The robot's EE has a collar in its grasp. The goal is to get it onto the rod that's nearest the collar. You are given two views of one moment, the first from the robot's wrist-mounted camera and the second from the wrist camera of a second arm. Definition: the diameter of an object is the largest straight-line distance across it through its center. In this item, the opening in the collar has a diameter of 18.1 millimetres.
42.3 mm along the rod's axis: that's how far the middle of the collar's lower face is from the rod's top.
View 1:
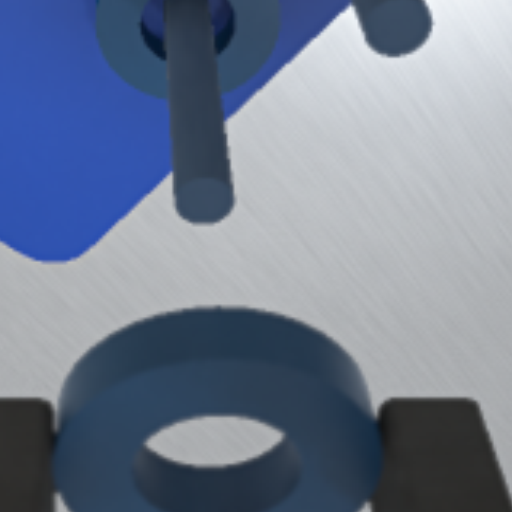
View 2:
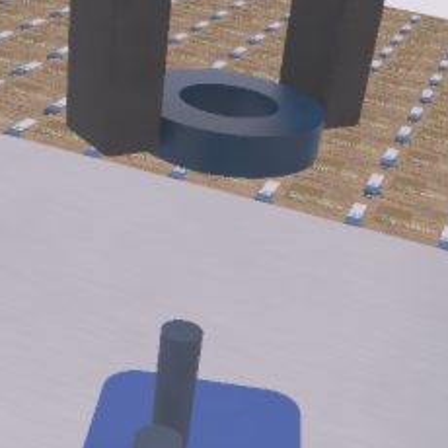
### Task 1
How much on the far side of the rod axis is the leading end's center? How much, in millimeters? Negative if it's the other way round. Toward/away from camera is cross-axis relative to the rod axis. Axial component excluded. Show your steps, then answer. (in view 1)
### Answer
View 1: leading end at (212, 415), rod at (204, 201)
View 2: leading end at (223, 140), rod at (182, 330)
Let g be the gap along the axis, d the offset away from view 1's camera, and s the offset to the right in view 1
s ≈ -1.4 mm
In view 1 it looks 24.0 mm out along the axis: 0.63 g + 0.78 d + 0.01 s = 24.0
In view 2 it looks 3.4 mm across the axis (right is positive): -0.68 d - 0.73 s = 3.4
Solving: g = 42.4 mm, d = -3.5 mm
Answer: -3.5
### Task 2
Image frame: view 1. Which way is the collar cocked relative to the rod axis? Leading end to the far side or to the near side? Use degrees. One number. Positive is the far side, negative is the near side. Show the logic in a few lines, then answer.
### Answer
Leading end at (212, 415)
10 mm back along its center line: (218, 491)
If it were straight, that would be at (218, 491)
The difference has a component of 0.0 px to the near side
At about 5.88 px/mm, that's 0.0 / 5.88 = 0.0 mm
Its back end leans asin(0.0 / 10) = 0° that way
Answer: 0
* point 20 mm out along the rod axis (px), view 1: (213, 297)
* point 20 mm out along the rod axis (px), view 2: (192, 244)
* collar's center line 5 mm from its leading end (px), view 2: (227, 114)
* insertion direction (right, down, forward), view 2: [-0.13, 0.81, 0.57]
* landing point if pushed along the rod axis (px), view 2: (197, 336)
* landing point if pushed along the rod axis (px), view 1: (193, 183)
